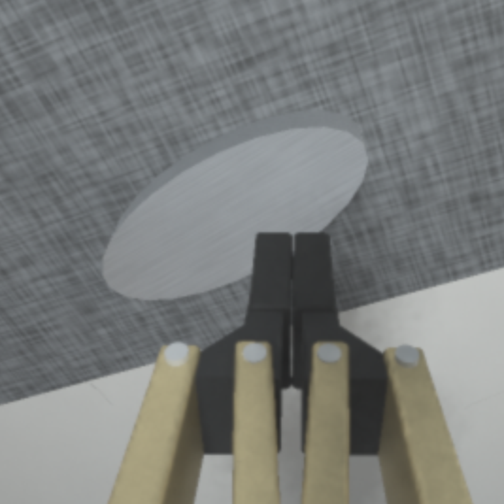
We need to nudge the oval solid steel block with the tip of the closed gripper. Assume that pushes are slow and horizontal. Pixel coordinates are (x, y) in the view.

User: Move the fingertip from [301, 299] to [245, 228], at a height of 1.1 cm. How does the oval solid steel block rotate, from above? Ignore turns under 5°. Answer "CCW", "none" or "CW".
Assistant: none
